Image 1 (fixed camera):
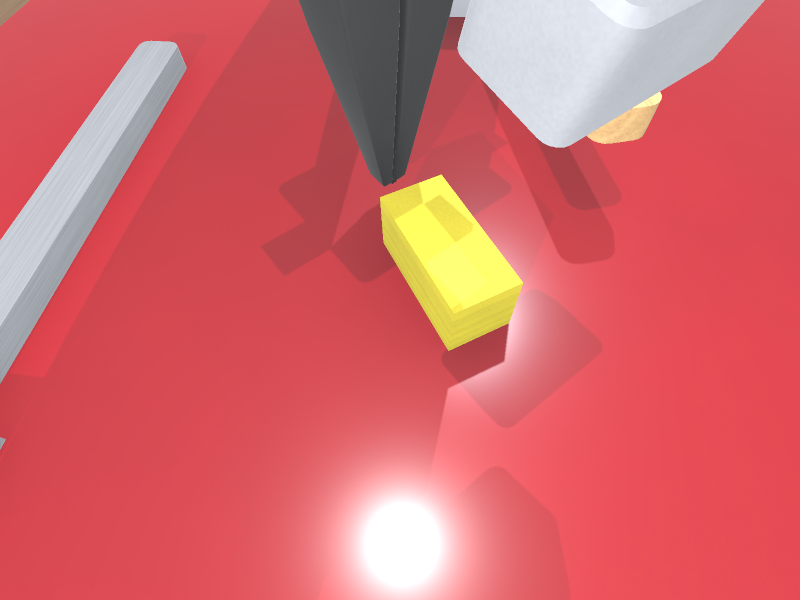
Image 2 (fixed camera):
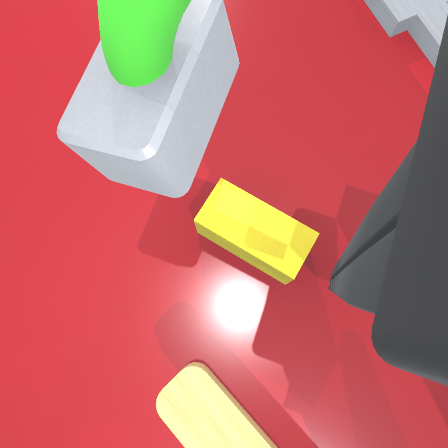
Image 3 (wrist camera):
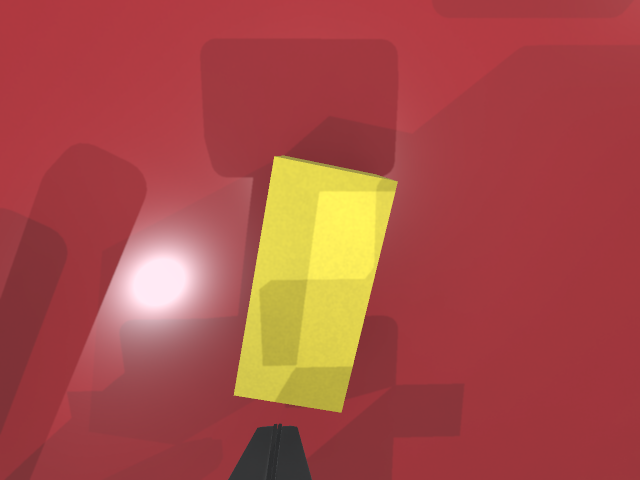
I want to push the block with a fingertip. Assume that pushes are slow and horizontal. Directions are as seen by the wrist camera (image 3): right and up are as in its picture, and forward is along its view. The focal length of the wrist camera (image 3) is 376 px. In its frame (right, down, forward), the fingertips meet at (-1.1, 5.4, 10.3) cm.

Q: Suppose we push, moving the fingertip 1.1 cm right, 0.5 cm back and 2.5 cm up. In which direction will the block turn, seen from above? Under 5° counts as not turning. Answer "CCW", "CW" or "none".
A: CCW

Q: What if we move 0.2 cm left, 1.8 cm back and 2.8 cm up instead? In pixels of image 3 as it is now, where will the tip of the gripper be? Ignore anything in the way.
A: (259, 353)

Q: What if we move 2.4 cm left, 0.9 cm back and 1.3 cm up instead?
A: (180, 404)
